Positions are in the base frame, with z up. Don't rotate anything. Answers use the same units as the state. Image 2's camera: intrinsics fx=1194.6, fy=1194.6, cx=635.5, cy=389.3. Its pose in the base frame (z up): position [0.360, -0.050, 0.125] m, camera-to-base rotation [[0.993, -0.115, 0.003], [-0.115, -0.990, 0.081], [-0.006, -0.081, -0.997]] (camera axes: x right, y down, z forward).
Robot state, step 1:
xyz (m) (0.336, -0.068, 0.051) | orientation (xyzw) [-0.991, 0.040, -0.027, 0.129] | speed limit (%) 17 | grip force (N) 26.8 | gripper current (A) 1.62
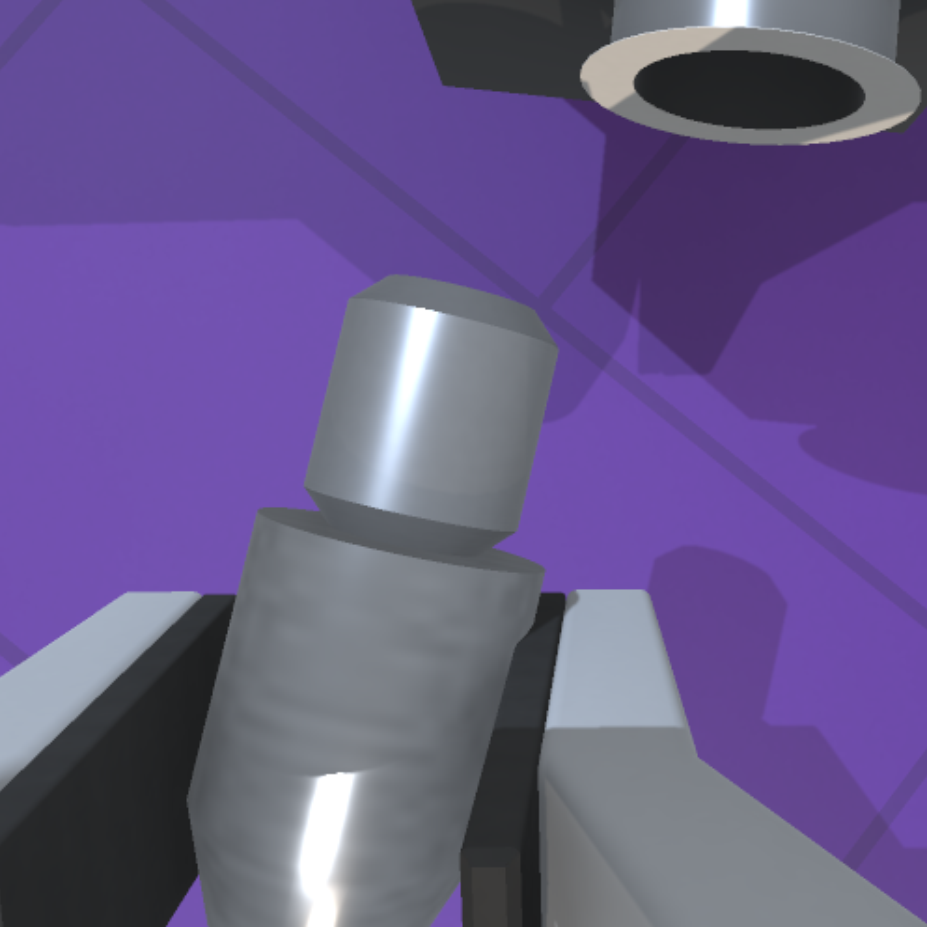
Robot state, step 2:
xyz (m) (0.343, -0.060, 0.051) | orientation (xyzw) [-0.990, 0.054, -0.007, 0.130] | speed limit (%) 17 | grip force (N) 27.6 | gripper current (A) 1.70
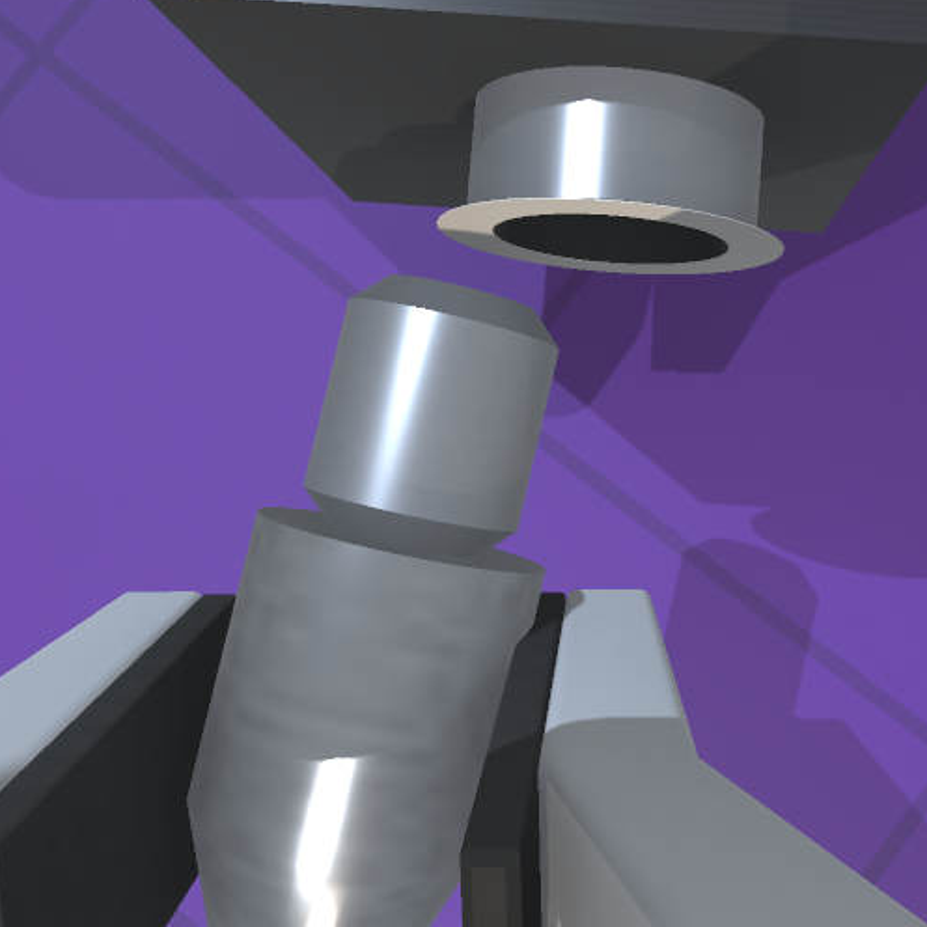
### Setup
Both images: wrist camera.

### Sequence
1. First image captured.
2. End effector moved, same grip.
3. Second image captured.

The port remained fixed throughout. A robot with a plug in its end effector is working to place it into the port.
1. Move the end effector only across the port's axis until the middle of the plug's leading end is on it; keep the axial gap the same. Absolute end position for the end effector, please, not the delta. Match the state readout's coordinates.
(0.351, -0.062, 0.054)
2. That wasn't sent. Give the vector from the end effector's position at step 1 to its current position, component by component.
(0.007, 0.008, 0.000)
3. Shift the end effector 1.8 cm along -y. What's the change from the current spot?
(0.000, -0.018, 0.000)
